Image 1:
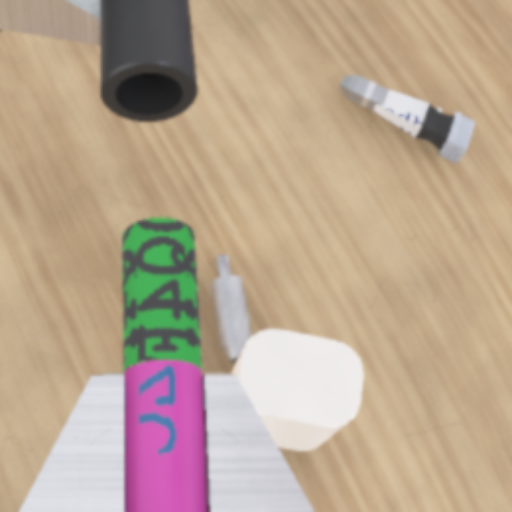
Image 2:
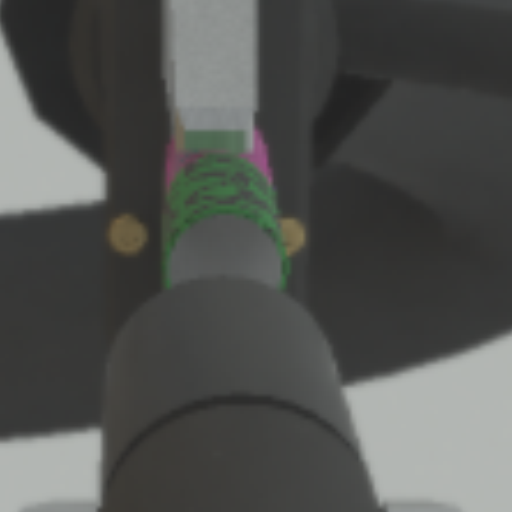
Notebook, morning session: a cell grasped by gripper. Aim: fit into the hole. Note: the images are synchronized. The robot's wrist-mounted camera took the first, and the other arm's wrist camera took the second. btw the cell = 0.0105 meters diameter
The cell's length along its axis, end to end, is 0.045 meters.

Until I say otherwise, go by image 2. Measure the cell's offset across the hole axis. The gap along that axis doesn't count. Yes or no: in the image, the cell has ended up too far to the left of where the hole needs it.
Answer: No
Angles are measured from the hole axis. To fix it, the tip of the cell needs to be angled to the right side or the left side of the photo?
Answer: It needs to be angled to the right side.
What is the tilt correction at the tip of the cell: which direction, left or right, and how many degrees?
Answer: Right, 2°
